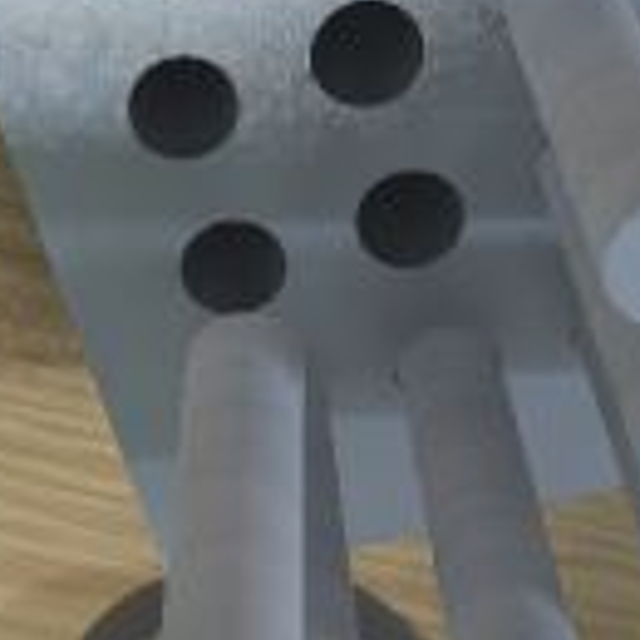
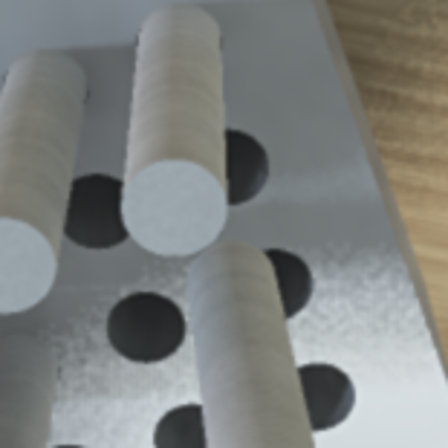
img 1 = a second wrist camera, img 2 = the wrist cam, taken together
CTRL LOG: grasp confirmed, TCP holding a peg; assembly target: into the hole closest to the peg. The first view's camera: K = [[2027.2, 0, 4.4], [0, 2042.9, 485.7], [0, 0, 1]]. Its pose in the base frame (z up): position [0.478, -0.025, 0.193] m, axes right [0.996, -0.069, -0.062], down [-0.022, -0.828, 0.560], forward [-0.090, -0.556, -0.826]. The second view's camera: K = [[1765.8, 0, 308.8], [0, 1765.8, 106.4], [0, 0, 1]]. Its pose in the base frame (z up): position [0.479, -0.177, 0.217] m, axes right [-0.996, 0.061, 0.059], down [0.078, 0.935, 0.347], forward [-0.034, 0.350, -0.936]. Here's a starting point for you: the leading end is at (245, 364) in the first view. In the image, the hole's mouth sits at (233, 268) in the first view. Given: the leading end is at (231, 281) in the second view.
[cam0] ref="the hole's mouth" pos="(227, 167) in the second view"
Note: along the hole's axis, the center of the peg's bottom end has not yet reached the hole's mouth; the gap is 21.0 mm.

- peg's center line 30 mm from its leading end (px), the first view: (232, 612)
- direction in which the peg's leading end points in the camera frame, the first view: [0.12, -0.56, 0.82]
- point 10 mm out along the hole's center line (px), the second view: (229, 205)
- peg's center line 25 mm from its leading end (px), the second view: (254, 413)
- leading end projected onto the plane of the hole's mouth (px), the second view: (227, 195)
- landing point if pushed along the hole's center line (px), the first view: (236, 233)

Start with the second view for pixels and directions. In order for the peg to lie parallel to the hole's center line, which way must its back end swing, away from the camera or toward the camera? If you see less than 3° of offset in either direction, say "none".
none

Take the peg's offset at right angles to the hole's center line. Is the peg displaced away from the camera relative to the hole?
Yes
